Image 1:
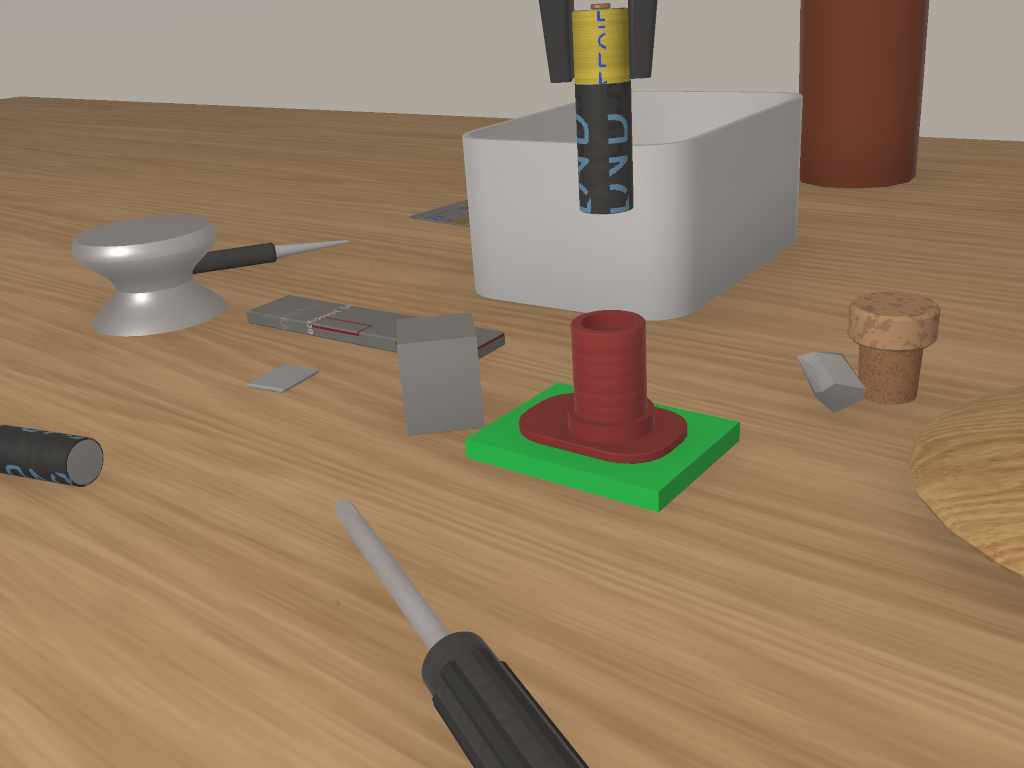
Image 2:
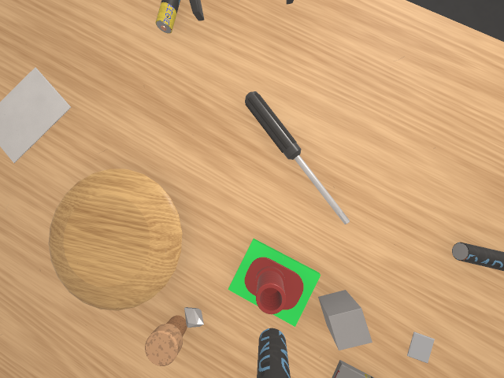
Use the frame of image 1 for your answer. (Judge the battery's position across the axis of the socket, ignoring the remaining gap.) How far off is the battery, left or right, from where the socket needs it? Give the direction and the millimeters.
1 mm right

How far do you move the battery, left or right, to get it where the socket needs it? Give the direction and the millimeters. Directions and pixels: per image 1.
1 mm left

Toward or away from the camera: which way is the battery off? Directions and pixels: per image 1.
Away from the camera

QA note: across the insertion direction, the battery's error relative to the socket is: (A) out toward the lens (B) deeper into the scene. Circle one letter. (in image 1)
B

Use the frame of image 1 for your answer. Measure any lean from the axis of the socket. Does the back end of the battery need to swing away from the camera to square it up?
No

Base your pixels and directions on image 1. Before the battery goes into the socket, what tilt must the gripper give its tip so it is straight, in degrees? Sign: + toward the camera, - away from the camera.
-2°

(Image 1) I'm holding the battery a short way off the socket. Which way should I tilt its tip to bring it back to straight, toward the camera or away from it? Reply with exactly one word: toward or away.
away
